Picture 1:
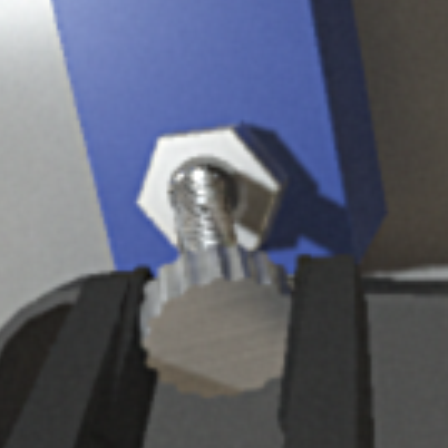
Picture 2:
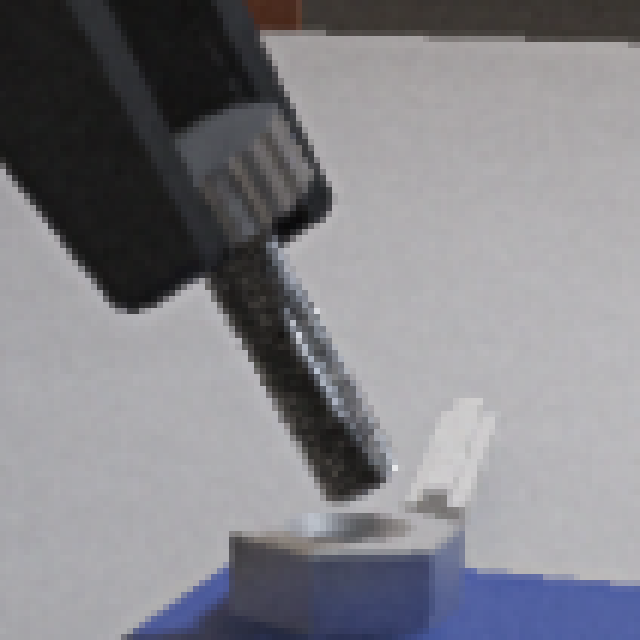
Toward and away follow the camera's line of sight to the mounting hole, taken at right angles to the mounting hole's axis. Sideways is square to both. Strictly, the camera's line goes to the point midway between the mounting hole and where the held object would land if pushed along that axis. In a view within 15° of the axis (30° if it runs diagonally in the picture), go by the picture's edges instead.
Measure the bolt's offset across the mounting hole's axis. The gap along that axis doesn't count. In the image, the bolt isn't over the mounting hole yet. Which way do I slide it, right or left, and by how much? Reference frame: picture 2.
Left, 1 mm
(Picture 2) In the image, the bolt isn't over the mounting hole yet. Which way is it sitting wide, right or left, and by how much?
Right, 1 mm
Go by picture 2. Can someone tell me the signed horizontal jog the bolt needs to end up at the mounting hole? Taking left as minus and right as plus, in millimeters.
-1 mm
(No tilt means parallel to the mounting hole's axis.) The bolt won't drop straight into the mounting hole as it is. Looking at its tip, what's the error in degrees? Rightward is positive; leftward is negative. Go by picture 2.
+28.7°
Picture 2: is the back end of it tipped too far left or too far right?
left
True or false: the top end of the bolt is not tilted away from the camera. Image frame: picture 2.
True
